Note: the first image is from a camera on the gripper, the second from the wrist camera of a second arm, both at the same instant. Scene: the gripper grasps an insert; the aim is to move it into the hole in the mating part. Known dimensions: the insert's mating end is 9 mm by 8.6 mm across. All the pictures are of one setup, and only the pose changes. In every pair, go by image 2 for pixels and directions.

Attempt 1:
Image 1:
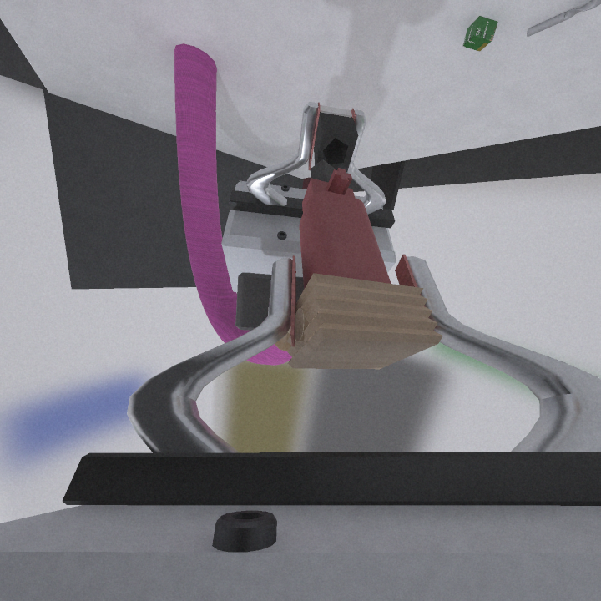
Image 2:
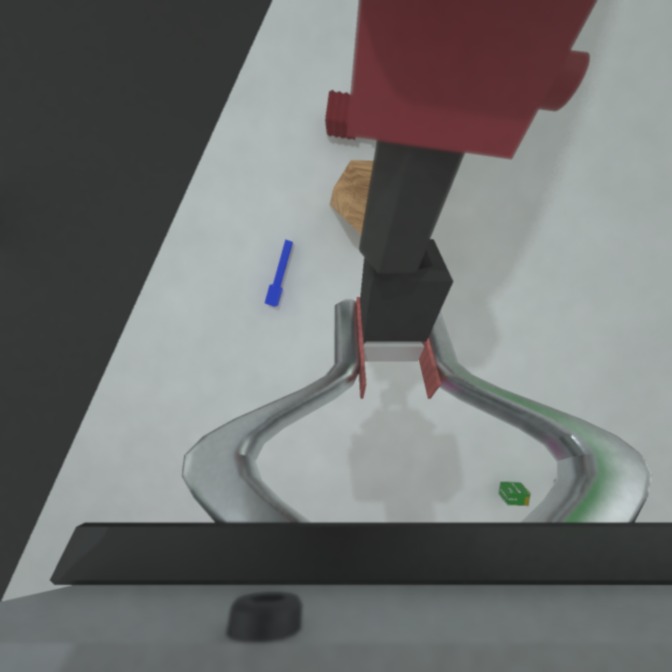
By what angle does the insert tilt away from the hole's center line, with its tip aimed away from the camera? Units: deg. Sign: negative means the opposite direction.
0.6
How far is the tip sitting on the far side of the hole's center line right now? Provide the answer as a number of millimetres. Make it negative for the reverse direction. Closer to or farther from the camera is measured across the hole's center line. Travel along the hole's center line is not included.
-7
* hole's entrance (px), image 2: [406, 256]
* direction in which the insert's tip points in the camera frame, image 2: [-0.07, 0.61, 0.79]

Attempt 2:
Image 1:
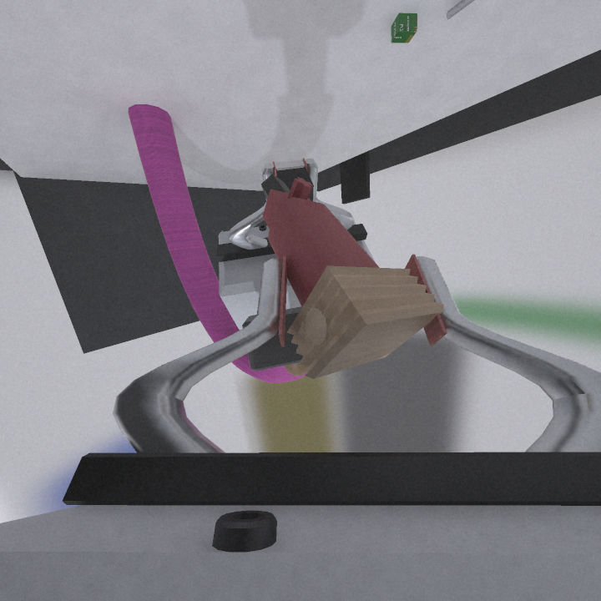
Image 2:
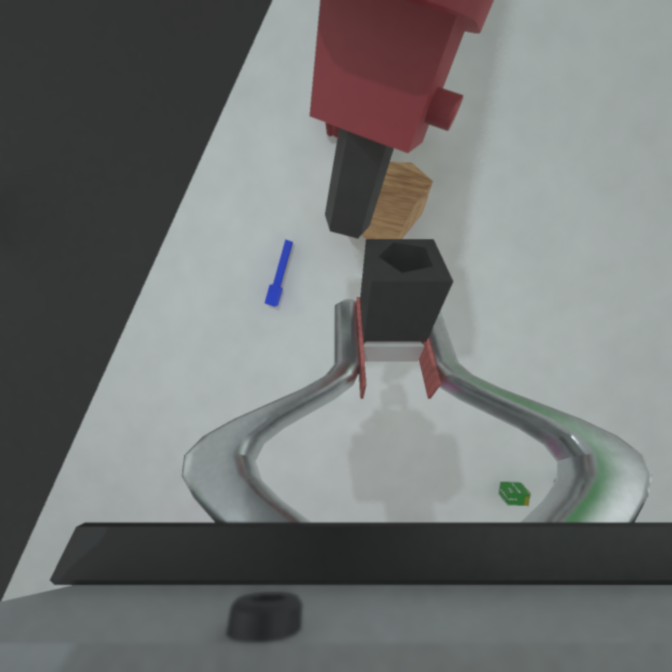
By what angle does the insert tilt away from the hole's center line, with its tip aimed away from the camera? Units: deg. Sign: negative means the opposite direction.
-2.0
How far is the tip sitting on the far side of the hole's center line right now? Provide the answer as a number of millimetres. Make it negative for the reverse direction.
7
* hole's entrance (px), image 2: [406, 256]
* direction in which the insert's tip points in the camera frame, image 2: [-0.20, 0.62, 0.76]

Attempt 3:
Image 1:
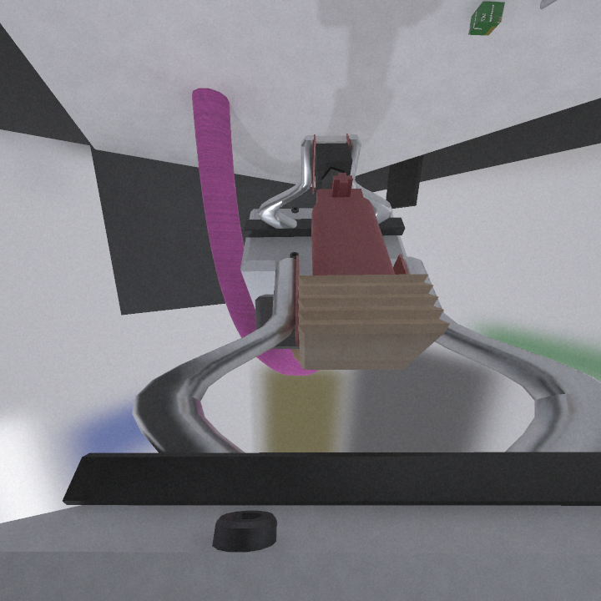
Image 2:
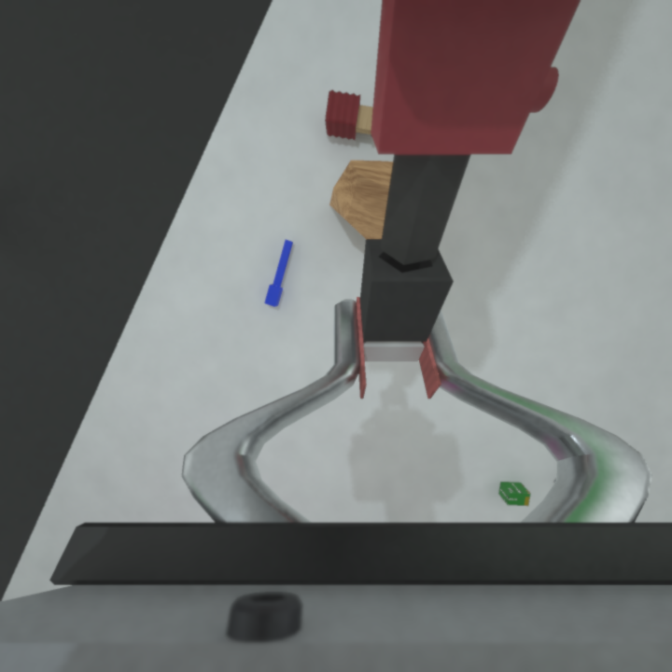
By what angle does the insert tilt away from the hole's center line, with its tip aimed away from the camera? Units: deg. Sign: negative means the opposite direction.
0.0
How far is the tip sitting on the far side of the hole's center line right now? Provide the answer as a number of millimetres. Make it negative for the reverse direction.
0
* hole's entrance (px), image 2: [406, 256]
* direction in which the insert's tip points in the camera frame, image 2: [0.00, 0.64, 0.77]

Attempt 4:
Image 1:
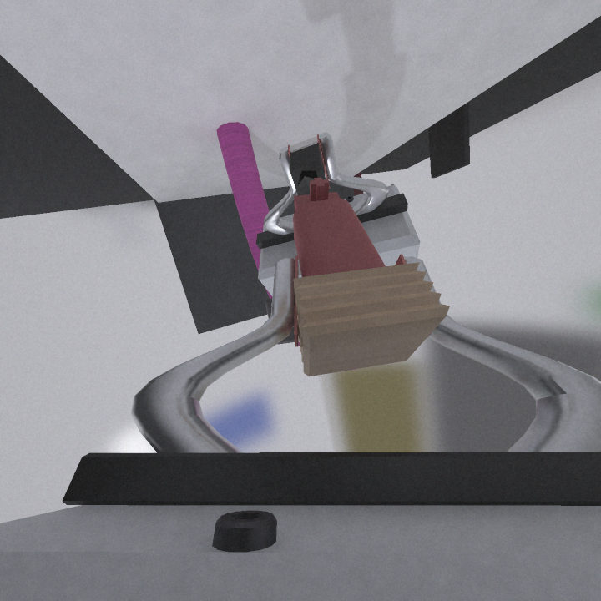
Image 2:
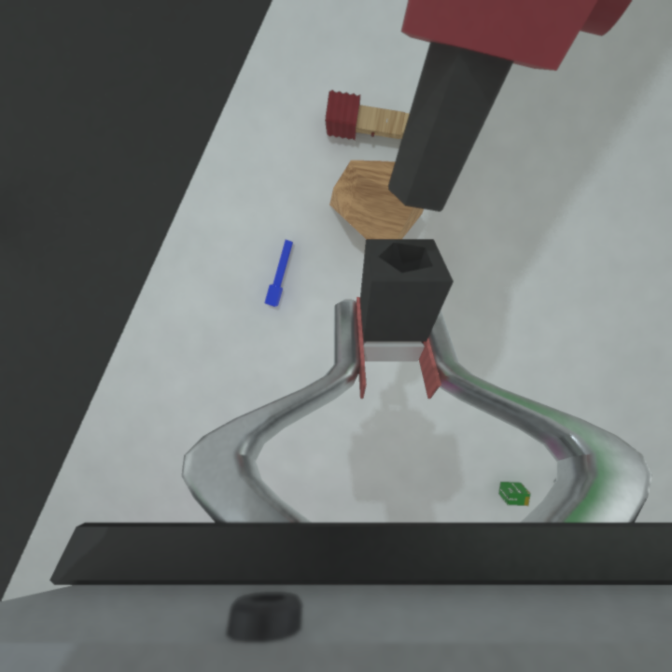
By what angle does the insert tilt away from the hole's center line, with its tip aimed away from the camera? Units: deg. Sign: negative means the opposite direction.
-3.0
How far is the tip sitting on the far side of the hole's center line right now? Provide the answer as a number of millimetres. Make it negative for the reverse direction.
2
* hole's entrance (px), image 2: [406, 256]
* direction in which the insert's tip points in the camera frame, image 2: [-0.16, 0.63, 0.76]

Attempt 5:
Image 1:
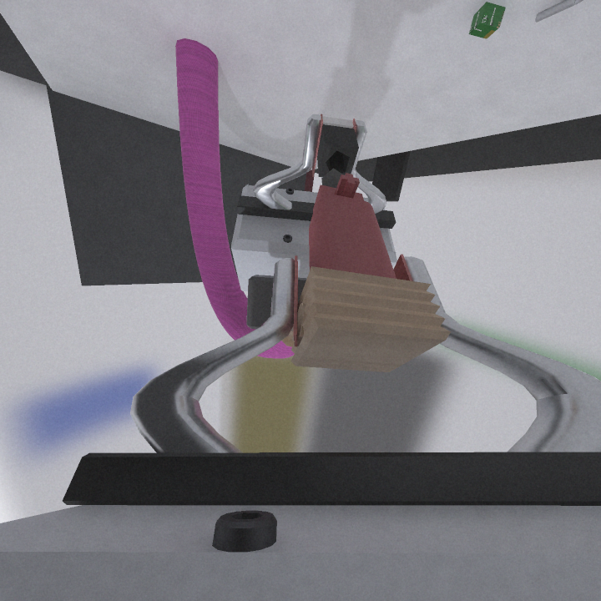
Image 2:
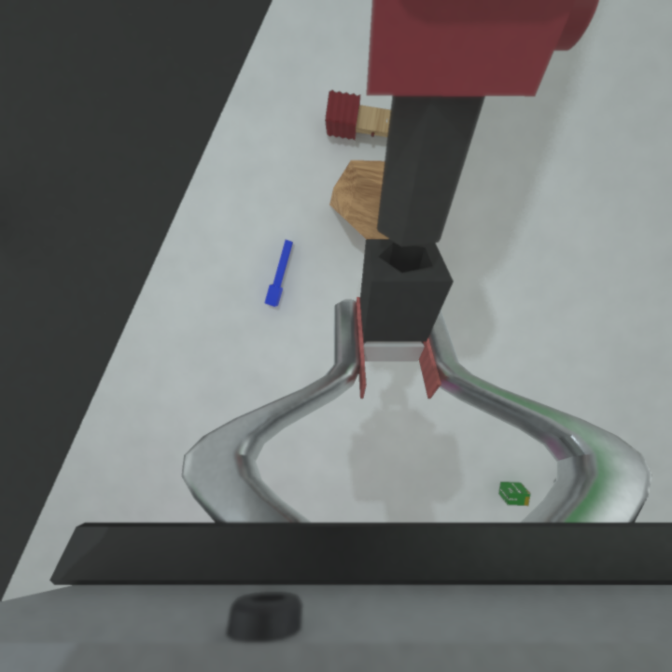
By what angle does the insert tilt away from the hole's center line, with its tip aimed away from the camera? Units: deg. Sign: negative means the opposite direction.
-3.4
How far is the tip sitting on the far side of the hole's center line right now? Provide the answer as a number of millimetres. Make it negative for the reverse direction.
-4
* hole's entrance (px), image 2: [406, 256]
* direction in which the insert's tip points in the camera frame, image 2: [0.00, 0.68, 0.73]
